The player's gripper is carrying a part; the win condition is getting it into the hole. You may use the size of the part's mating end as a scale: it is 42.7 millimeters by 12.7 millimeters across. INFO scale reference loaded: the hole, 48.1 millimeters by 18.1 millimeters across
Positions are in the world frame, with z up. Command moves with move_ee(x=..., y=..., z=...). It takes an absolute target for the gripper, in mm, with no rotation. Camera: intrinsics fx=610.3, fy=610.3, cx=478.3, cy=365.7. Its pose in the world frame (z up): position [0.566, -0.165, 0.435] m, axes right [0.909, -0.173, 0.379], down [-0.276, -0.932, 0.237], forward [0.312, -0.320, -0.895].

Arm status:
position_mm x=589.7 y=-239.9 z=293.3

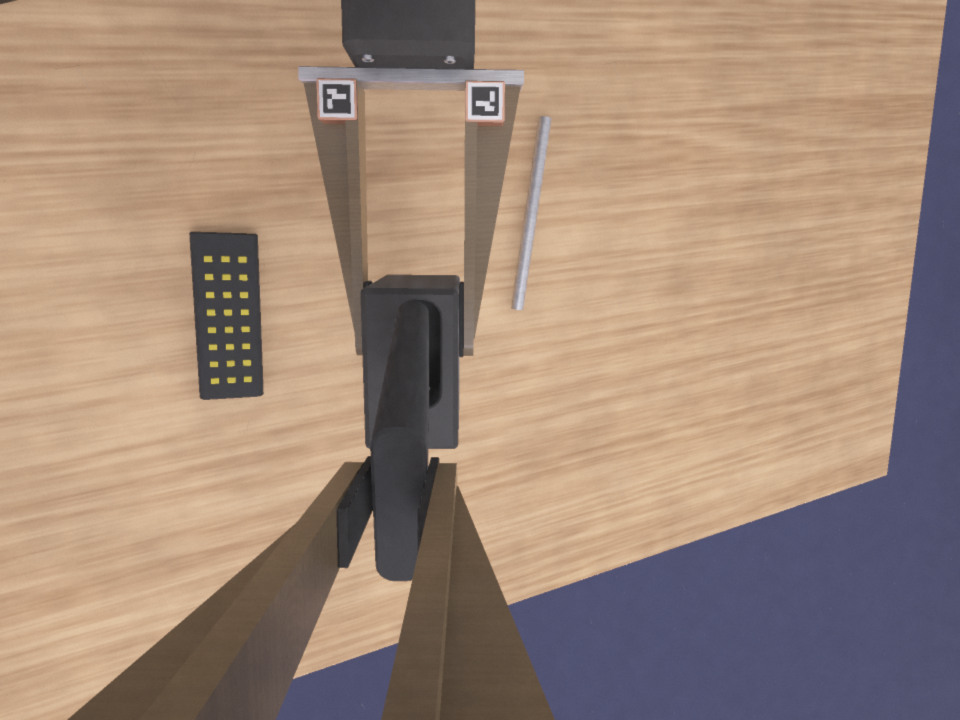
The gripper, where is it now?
x=589.7 y=-239.9 z=293.3
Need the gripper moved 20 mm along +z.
move_ee(x=589.7, y=-239.9, z=313.3)
